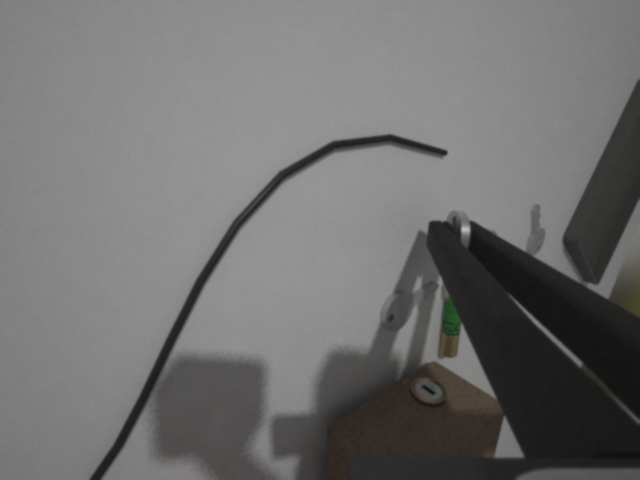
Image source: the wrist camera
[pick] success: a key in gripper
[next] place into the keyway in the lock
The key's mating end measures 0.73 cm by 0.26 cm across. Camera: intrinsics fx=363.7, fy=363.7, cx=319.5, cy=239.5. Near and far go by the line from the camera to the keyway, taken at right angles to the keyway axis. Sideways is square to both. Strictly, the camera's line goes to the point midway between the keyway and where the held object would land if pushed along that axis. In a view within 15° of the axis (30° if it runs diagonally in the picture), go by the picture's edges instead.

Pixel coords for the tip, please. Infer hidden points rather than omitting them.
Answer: [444, 299]
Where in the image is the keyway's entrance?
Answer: [428, 390]
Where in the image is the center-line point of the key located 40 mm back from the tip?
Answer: [458, 218]
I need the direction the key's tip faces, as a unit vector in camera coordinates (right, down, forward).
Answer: [-0.05, 0.95, 0.31]
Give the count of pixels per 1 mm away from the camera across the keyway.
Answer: 1.3
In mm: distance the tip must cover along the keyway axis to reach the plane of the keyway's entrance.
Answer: 51.0 mm
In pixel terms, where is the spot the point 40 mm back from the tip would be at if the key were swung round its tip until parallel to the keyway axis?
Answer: [456, 218]
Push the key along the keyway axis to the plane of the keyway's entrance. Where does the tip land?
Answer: [431, 385]
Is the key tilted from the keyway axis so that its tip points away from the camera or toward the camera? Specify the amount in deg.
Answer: Toward, 2°
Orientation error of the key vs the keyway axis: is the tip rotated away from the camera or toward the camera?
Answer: Toward
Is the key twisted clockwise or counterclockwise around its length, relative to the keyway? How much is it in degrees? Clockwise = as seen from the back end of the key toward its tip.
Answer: Clockwise, 38°
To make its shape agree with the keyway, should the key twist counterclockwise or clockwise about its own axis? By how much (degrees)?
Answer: Counterclockwise, 38°
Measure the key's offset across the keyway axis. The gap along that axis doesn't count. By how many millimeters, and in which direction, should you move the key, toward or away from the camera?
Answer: 3.8 mm toward the camera
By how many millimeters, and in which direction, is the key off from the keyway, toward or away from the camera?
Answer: 3.8 mm away from the camera
